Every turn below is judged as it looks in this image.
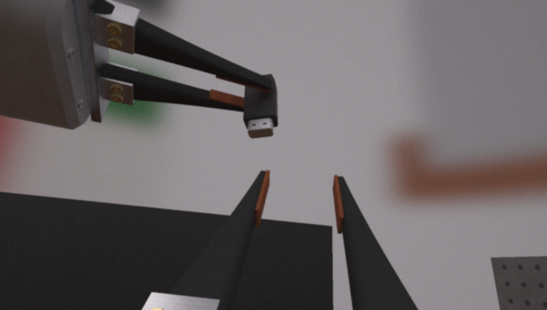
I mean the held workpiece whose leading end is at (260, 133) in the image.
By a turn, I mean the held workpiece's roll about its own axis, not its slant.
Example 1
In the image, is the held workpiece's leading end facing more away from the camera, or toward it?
Toward

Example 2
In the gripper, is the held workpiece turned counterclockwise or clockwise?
Counterclockwise
